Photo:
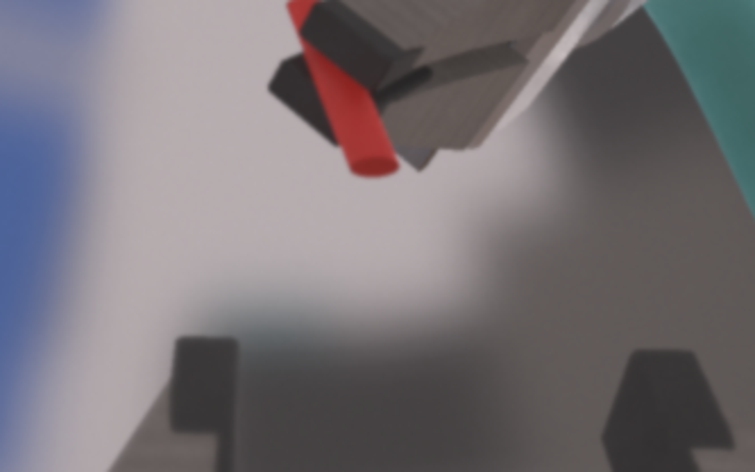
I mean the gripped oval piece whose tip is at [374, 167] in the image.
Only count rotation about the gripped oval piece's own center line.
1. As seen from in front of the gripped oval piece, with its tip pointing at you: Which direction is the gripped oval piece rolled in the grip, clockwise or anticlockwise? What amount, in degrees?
anticlockwise, 10°

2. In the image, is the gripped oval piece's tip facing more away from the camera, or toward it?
toward
